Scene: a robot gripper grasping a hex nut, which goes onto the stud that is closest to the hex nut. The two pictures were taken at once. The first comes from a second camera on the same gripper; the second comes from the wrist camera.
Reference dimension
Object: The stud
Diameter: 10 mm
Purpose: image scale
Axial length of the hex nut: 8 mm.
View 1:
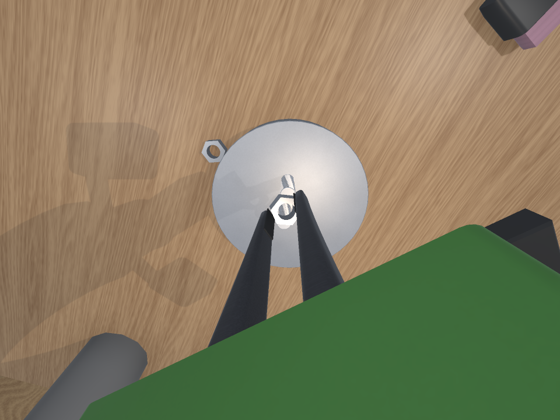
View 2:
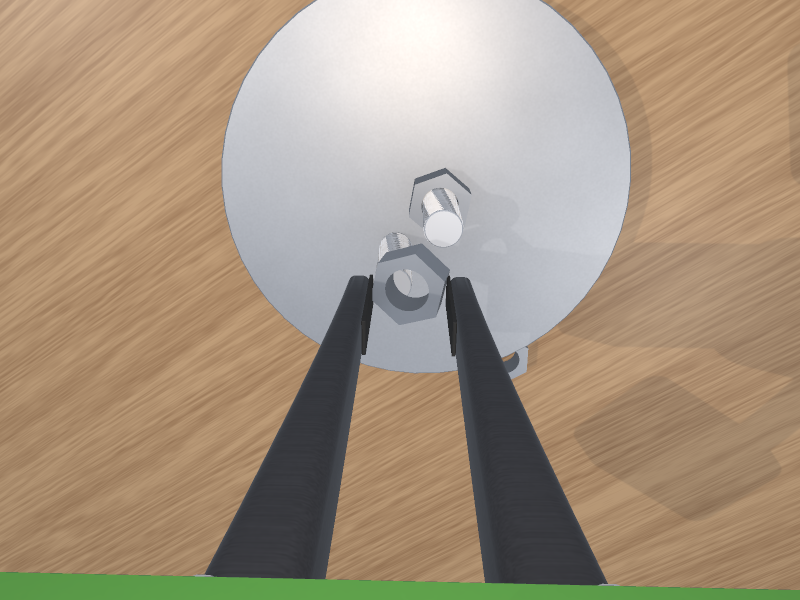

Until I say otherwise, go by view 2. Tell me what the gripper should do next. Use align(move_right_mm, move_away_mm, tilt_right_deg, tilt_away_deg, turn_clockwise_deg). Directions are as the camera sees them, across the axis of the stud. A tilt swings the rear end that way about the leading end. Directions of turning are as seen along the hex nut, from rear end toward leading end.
align(-5.2, 4.3, 11, 0, 0)

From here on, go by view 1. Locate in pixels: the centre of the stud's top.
(287, 194)

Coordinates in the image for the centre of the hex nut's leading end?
(284, 207)

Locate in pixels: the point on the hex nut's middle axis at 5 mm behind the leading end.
(285, 209)

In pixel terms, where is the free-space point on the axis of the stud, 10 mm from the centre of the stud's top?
(288, 200)

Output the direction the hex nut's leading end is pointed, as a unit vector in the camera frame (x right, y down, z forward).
[-0.15, -0.28, 0.95]

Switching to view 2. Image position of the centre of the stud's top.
(392, 285)

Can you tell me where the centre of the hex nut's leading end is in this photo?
(414, 277)

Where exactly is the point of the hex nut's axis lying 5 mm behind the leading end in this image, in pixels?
(409, 285)

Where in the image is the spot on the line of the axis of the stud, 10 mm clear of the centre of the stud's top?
(391, 300)

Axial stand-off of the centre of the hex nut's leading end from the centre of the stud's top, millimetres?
5.3 mm

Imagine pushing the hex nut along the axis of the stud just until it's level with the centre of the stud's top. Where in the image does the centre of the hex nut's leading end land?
(414, 270)

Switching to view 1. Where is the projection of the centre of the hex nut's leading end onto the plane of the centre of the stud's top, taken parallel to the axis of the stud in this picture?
(284, 204)

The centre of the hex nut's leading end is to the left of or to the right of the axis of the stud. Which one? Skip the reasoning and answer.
left

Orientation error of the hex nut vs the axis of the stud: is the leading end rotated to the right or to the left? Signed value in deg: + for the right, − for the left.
-9.6

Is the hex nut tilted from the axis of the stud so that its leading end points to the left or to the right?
left
